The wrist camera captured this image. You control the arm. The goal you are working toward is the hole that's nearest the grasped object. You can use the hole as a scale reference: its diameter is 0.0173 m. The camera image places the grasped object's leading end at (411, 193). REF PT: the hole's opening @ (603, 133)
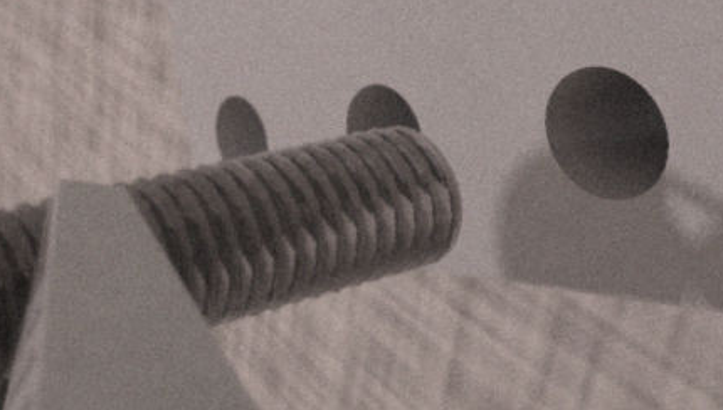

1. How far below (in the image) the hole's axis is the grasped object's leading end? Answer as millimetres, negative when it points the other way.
1.4
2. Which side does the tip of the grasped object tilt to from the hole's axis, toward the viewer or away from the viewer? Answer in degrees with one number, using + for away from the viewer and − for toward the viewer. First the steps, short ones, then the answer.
Tip at (411, 193)
30 mm back along its center line: (184, 250)
If it were straight, that would be at (186, 250)
The difference has a component of 2.4 px away from the viewer
At about 5.01 px/mm, that's 2.4 / 5.01 = 0.5 mm
Its tail end leans asin(0.5 / 30) = 1° that way, so its tip points toward the viewer
Answer: -1
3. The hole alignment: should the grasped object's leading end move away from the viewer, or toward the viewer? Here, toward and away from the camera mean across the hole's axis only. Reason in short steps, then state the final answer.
Tip at (411, 193), hole at (603, 133)
Gap along the axis ≈ 33.9 mm
Pushed straight in, it lands at (611, 142)
Its miss has a component of 4.9 px toward the viewer
Scale that way ≈ 6.86 px/mm
Offset = 4.9 / 6.86 = 0.7 mm
Answer: Away
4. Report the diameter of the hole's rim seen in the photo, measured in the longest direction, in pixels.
141
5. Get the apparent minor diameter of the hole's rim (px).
115
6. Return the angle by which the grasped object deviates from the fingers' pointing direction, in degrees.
68
